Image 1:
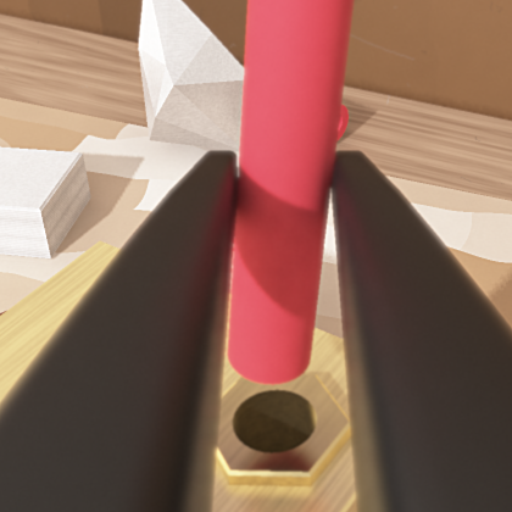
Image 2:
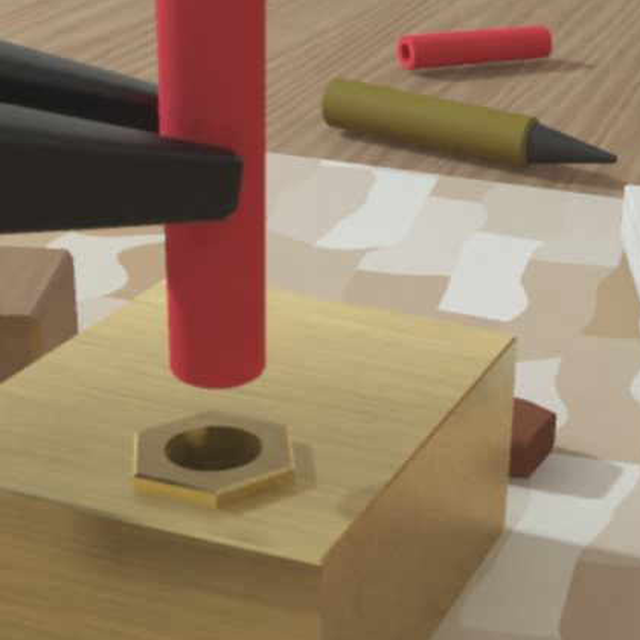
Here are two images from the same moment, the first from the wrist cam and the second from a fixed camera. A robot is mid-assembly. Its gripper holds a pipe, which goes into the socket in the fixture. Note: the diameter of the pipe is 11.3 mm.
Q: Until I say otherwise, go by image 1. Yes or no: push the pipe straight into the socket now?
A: No. Swing the pipe's top 7° left, pivoting on its tip. Shift the pipe 0.001 m toward the camera. Then guide it straight in.
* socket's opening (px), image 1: [274, 420]
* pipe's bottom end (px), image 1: [269, 354]
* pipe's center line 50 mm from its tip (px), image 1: [299, 12]
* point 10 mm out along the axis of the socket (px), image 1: [270, 367]
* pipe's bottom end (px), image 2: [218, 363]
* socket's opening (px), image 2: [214, 448]
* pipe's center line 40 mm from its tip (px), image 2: [212, 58]
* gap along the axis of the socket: 0.012 m
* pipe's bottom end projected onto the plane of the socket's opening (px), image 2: [220, 447]
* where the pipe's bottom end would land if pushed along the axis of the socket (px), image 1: [274, 416]
